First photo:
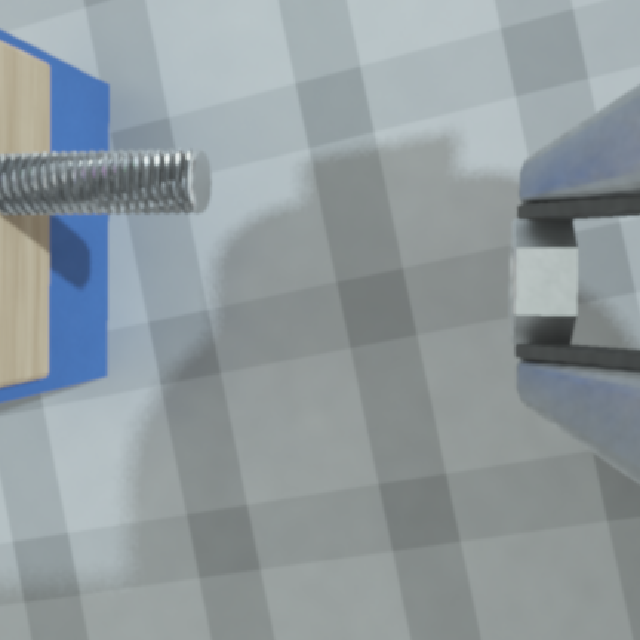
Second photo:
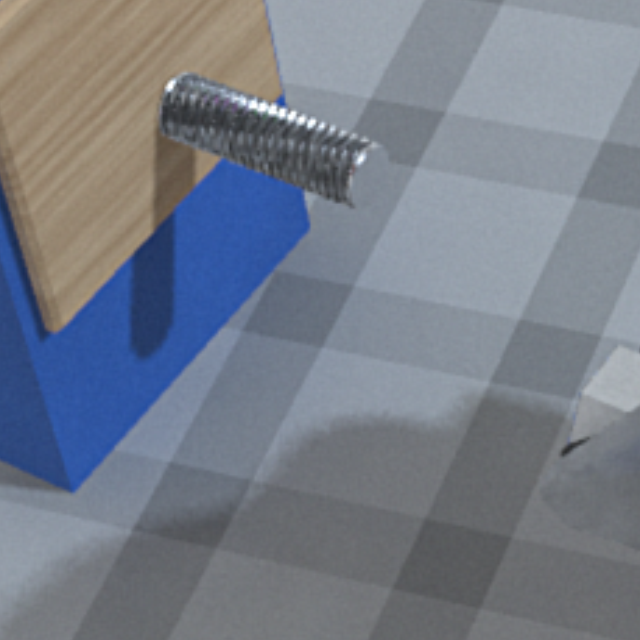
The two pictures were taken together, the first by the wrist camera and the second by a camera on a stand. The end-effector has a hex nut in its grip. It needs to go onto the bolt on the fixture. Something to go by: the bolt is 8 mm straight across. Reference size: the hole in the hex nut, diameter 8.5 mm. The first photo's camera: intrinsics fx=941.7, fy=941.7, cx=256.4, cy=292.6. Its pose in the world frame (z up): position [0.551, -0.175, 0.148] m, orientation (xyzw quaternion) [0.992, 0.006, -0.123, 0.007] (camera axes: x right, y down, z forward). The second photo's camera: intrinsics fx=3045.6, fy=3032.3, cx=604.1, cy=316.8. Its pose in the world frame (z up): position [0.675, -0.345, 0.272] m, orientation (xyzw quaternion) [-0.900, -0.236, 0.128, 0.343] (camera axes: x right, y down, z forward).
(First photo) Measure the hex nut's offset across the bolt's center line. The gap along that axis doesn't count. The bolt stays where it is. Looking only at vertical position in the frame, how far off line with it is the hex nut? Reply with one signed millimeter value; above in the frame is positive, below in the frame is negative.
-12.0 mm
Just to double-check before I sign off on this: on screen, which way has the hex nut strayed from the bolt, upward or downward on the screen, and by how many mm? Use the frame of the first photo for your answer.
Downward, 12.0 mm
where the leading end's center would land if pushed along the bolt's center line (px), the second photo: [319, 293]
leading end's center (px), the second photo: [600, 407]
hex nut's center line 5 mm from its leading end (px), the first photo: [555, 281]
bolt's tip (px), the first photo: [202, 181]
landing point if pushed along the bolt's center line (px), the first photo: [219, 278]
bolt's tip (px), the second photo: [370, 178]
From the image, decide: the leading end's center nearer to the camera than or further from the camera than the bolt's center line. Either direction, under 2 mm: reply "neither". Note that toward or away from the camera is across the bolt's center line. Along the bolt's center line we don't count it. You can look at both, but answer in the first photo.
further
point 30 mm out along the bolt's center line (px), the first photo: [459, 176]
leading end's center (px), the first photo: [511, 281]
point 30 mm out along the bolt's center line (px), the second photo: [605, 268]
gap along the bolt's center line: 35.8 mm
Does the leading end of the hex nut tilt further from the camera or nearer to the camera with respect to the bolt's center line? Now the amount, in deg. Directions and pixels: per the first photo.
1.2° nearer
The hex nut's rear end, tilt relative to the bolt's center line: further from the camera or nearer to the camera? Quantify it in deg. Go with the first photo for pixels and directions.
1.2° further
